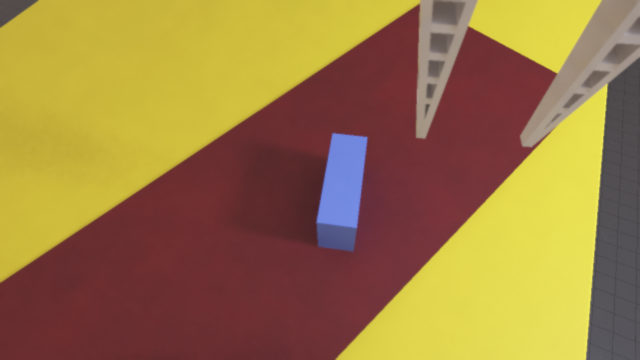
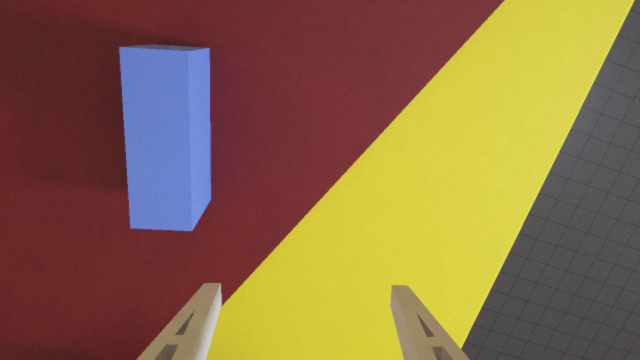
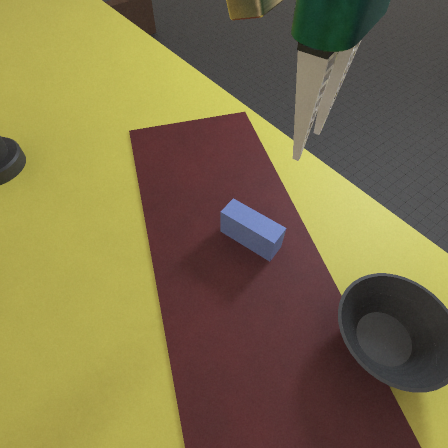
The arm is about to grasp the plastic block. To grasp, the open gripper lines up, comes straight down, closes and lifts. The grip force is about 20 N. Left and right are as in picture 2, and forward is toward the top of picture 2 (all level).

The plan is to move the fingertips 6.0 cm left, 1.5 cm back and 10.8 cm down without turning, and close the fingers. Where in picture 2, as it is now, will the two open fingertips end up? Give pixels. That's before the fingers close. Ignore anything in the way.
[139, 206] and [232, 207]

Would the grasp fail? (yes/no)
no
